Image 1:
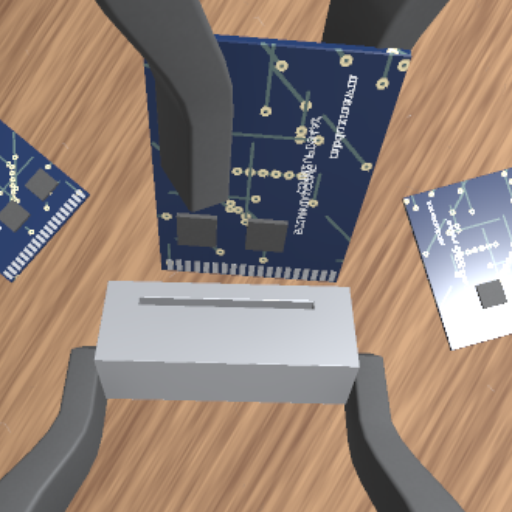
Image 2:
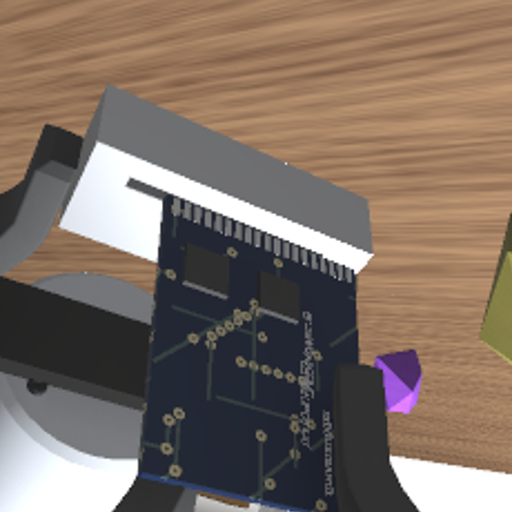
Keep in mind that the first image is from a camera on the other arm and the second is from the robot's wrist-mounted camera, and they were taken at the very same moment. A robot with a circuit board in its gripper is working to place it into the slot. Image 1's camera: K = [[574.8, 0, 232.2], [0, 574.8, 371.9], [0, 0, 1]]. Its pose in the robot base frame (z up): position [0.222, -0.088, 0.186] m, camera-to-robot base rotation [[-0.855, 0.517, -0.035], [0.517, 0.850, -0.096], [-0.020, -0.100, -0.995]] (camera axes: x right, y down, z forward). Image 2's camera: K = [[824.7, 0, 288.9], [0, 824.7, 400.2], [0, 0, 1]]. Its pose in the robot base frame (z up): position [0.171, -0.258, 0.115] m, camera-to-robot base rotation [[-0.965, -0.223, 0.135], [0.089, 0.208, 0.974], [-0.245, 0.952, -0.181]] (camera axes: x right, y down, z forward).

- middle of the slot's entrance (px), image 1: (226, 302)
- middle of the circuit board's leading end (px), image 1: (249, 274)
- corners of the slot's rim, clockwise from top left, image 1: (139, 296), (313, 301), (313, 308), (138, 304)
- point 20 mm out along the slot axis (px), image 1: (227, 237)
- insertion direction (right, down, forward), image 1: [-0.02, 0.55, 0.84]
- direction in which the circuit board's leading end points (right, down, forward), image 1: [-0.05, 0.49, 0.87]
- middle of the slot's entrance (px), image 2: (229, 222)
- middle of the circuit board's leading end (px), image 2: (263, 235)
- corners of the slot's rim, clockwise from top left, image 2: (130, 177), (322, 255), (317, 261), (125, 186)
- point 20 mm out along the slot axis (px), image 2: (225, 303)
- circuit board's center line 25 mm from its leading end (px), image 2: (262, 349)
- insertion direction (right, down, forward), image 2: [-0.01, -0.83, 0.56]
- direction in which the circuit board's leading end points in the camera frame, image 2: [-0.01, -0.87, 0.50]
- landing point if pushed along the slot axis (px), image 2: (264, 216)
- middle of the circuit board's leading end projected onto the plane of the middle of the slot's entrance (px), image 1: (248, 288)
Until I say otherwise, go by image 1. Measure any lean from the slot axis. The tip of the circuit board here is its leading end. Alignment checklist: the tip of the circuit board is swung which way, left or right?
left
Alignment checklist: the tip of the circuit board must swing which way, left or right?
right
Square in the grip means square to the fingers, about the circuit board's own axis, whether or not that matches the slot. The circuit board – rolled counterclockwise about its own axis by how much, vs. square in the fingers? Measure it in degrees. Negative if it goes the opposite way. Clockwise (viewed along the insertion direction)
-30
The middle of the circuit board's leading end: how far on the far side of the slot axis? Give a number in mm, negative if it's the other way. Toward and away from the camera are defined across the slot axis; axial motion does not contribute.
+4.6
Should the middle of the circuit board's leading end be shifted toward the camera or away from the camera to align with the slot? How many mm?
4.6 mm toward
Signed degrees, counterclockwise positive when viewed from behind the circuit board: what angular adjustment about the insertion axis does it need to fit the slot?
+2
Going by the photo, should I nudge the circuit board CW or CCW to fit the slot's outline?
Nudge it 2° CCW.
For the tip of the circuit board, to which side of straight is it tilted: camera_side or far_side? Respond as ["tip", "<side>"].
["tip", "far_side"]
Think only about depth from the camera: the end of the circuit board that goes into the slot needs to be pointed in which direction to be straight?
Toward the camera
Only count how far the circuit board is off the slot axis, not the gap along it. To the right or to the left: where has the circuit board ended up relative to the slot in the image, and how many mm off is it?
To the right, 4.9 mm
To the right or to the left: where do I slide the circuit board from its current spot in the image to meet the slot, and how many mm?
To the left, 4.9 mm
